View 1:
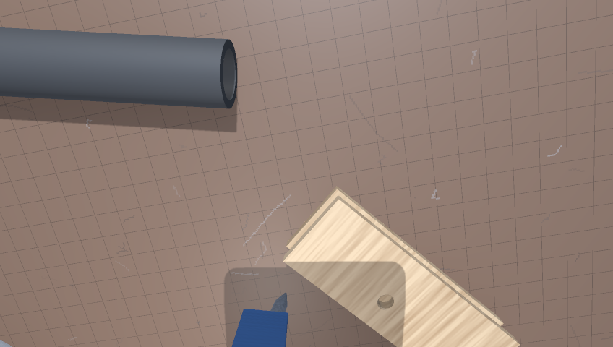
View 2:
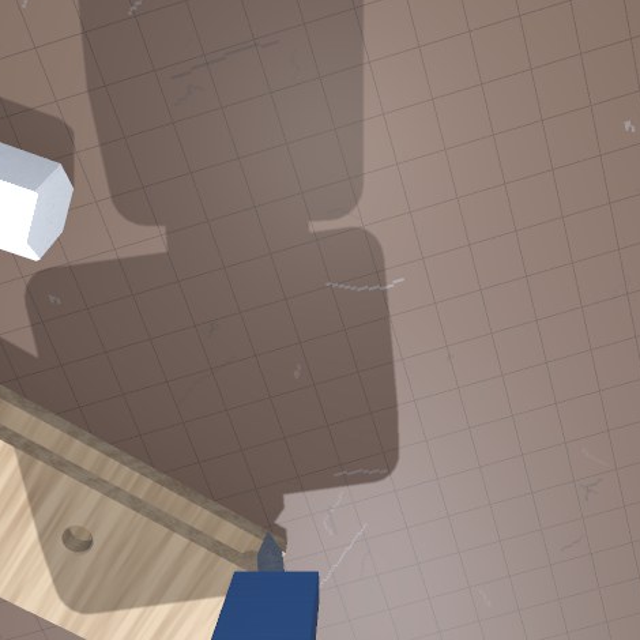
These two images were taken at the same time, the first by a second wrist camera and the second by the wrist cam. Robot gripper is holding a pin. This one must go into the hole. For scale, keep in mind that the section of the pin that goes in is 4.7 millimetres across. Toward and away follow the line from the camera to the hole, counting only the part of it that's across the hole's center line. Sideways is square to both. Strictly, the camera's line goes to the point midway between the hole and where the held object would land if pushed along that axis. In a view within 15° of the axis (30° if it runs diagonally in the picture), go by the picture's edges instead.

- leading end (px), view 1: (285, 293)
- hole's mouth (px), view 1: (386, 302)
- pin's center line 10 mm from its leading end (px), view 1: (278, 309)
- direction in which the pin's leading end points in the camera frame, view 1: [0.18, -0.22, 0.96]
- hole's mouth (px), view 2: (75, 540)
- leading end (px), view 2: (268, 534)
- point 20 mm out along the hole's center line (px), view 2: (28, 611)
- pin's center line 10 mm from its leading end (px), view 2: (270, 565)
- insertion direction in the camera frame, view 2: [-0.03, -0.25, 0.97]
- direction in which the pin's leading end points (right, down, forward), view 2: [-0.18, -0.25, 0.95]
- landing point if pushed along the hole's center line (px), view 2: (268, 533)
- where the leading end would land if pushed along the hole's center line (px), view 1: (285, 292)
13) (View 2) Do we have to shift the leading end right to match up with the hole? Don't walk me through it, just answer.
no
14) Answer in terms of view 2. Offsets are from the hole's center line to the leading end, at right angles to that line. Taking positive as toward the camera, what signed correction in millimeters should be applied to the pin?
-16.1 mm
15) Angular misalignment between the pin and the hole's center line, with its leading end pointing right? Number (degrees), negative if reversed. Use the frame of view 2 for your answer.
-8
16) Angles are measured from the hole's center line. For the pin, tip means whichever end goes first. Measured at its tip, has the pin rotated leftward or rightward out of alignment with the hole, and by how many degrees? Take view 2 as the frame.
Leftward, 8°
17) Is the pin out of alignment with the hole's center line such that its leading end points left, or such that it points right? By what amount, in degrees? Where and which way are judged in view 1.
8 degrees right
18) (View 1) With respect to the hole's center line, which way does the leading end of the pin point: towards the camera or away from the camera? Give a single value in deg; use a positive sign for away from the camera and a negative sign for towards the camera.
2
